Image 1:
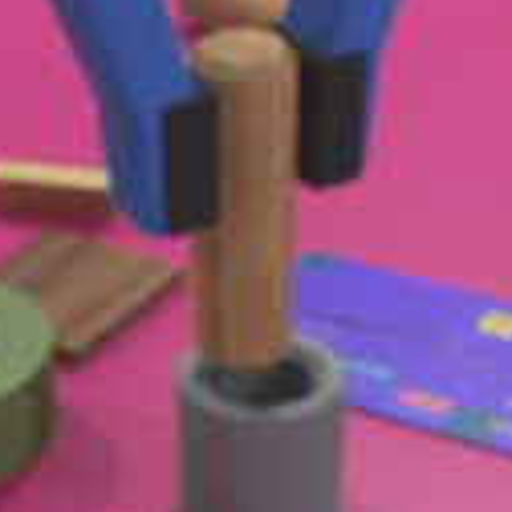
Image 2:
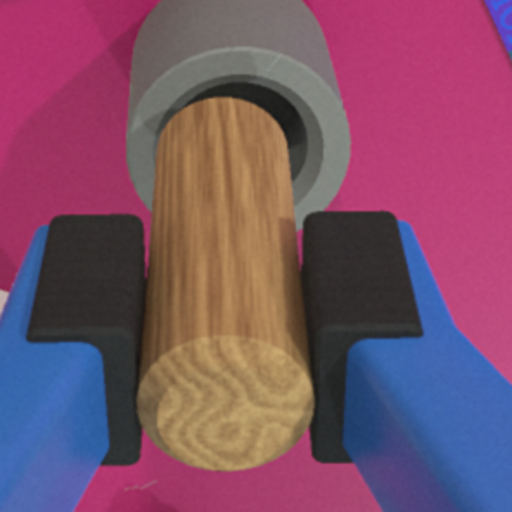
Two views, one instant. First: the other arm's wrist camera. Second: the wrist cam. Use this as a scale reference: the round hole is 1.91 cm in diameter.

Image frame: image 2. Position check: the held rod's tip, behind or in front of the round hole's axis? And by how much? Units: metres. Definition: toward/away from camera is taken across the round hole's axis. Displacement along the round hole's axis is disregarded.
In front, 0.0027 m
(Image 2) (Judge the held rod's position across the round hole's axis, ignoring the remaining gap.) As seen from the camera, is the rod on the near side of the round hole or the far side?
near
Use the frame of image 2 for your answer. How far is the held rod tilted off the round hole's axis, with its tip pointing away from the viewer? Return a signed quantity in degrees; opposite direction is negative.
-1.4
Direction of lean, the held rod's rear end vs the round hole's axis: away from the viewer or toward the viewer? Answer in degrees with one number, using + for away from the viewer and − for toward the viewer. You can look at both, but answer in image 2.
+1.4
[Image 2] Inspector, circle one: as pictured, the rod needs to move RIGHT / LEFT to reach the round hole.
Right
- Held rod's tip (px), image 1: (242, 350)
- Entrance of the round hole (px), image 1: (261, 371)
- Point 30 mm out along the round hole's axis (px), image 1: (263, 210)
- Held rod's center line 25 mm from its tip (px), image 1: (241, 217)
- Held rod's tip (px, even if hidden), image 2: (222, 149)
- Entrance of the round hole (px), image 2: (238, 153)
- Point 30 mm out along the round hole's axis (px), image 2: (250, 274)
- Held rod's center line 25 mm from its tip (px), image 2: (223, 254)
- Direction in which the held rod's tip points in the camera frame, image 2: [-0.01, -0.54, 0.84]
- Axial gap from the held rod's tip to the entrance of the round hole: 0.0037 m
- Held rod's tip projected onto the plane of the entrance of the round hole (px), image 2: (221, 136)
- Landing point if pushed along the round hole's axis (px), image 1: (242, 369)
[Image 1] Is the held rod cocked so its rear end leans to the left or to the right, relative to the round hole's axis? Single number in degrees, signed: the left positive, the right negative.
+0.5
